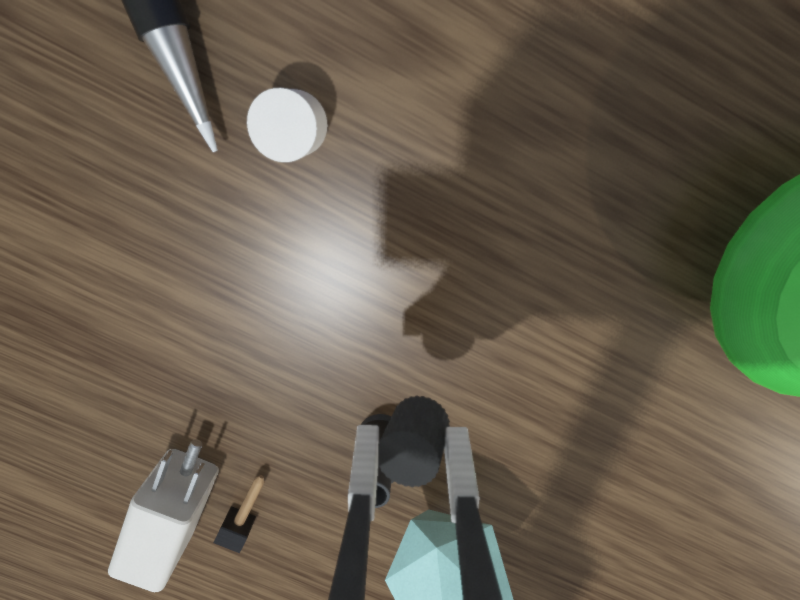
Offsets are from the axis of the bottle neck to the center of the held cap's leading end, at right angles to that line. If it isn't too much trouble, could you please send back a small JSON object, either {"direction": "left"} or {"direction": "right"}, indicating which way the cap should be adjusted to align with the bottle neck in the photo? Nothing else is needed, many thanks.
{"direction": "left"}

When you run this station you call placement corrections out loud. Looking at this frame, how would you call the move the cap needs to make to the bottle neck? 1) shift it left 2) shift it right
1

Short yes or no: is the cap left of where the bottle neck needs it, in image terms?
No

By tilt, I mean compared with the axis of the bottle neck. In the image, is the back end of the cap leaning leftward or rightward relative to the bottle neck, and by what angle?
Leftward, 11°

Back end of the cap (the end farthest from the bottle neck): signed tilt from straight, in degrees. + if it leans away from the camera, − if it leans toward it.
-3°

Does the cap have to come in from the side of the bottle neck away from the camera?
No

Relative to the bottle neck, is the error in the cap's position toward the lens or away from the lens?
Toward the lens
